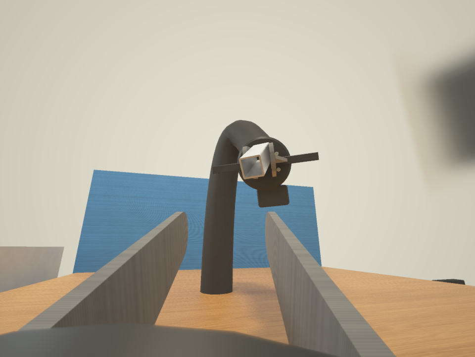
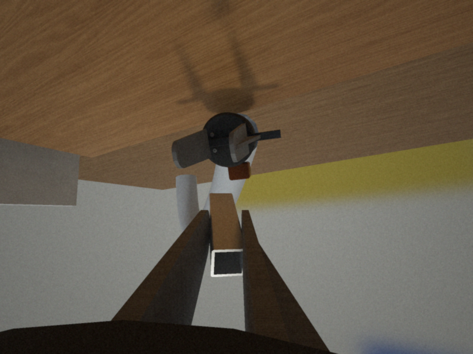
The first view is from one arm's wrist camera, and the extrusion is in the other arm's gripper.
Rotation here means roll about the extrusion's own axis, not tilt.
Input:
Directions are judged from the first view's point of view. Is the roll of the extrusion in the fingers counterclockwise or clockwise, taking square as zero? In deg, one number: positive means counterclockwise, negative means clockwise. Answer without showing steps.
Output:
4
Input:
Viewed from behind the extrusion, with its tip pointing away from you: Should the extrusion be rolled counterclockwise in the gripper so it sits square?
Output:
yes
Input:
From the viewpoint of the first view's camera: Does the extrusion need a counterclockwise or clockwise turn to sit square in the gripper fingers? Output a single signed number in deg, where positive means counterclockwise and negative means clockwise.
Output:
-4
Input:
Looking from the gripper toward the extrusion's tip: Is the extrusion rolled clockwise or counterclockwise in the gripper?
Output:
clockwise
